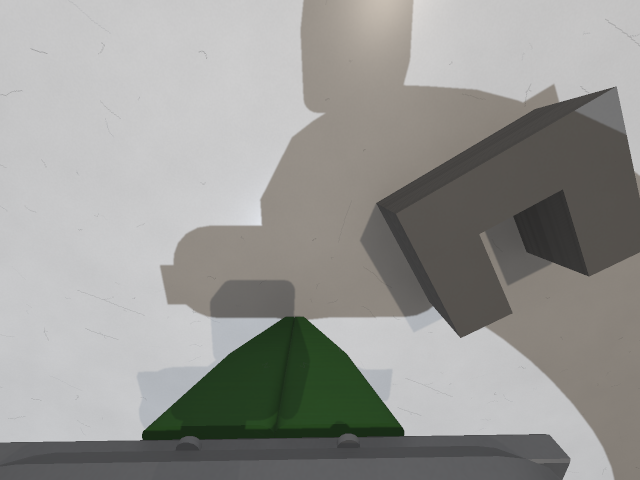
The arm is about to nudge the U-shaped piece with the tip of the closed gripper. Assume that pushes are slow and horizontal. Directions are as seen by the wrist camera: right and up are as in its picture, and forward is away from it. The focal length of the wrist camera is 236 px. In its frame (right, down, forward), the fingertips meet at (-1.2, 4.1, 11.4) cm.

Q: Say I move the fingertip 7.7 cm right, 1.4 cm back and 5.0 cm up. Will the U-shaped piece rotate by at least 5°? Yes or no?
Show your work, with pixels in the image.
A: The push goes from (295, 324) to (472, 217).
In the image, it goes mostly right.
The center of mass is at (494, 215). Projected to the push's height, it's at (485, 212).
The push's line passes through the center of mass.
Pushing right, through the center of mass, slides it with almost no turn.
Answer: No
